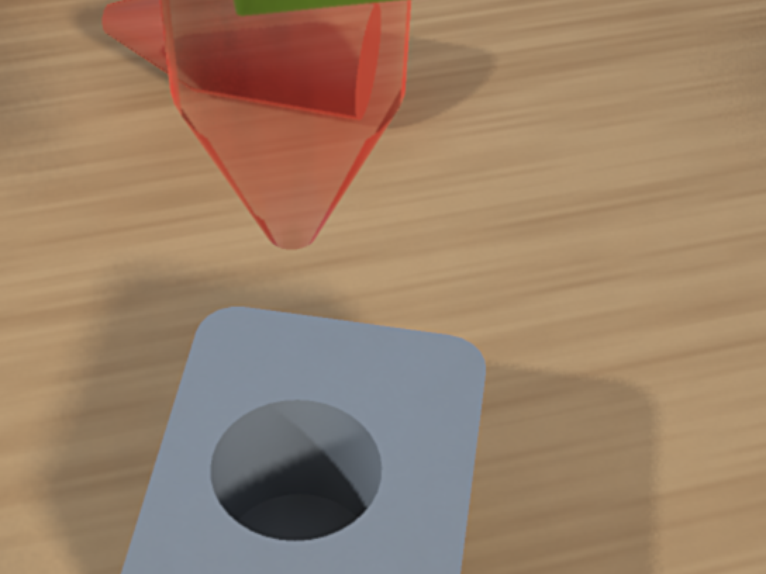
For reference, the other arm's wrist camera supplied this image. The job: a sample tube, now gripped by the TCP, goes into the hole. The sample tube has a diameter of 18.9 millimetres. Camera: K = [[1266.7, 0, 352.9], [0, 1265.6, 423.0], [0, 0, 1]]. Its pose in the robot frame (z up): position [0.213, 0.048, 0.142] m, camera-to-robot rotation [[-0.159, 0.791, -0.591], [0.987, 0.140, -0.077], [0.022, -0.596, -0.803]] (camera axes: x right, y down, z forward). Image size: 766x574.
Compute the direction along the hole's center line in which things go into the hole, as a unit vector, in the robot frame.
[0.00, 0.00, -1.00]

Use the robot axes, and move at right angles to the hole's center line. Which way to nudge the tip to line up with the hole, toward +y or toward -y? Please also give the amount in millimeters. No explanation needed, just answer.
0 mm

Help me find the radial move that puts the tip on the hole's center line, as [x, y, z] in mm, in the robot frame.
[0.4, -0.1, 0.0]

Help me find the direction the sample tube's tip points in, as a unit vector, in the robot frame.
[0.00, 0.00, -1.00]
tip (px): x=291, y=231
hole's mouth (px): x=296, y=467
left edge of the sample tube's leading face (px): x=265, y=231
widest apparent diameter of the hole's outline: 171 px
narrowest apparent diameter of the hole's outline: 140 px
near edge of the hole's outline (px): x=298, y=541
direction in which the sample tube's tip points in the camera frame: [-0.02, 0.60, 0.80]
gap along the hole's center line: 37 mm
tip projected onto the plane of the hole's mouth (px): x=297, y=465
